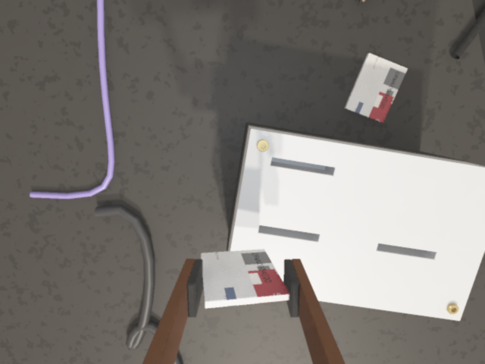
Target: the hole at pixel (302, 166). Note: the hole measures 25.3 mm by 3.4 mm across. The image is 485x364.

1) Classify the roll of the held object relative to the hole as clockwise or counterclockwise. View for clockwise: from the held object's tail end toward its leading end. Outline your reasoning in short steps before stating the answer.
Across its leading end, its midline runs from [200, 255] to [264, 251]
Matched to the hole, that would run from [201, 250] to [263, 255]
So it's rolled about 9° counterclockwise
So: Counterclockwise
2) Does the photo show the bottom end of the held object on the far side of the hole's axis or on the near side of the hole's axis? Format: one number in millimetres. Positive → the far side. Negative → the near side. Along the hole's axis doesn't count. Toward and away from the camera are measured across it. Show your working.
Leading end at [233, 253], hole at [302, 166]
Gap along the axis ≈ 11.2 mm
Pushed straight in, it lands at [233, 241]
Its miss has a component of 51.4 px to the far side
Scale that way ≈ 2.39 px/mm
Offset = 51.4 / 2.39 = 21.5 mm
So: 21.5
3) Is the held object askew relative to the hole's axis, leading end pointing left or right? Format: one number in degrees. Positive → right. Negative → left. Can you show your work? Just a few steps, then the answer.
Leading end at [233, 253]
30 mm back along its center line: [247, 297]
If it were straight, that would be at [231, 299]
The difference has a component of 15.8 px right
At about 3.5 px/mm, that's 15.8 / 3.5 = 4.5 mm
Its tail end leans asin(4.5 / 30) = 9° that way, so its leading end points left
So: -9
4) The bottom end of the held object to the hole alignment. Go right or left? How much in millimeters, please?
35.4 mm right
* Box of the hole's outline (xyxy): [270, 157, 335, 175]
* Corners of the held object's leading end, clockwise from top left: [200, 252], [264, 248], [264, 253], [201, 258]
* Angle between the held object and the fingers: 9 degrees
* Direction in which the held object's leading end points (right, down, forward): [-0.16, -0.19, 0.97]
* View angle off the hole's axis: 15 degrees
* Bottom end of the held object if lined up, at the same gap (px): [309, 171]
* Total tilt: 9 degrees
